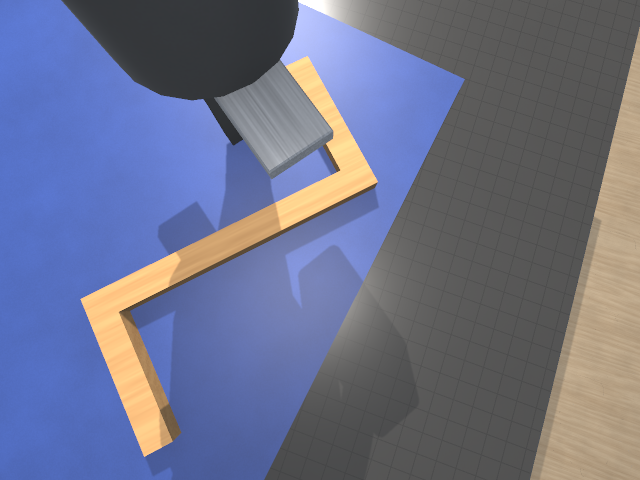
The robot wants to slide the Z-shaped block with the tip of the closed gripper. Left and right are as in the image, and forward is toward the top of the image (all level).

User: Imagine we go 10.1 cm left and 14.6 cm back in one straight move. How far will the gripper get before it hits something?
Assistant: About 9.0 cm
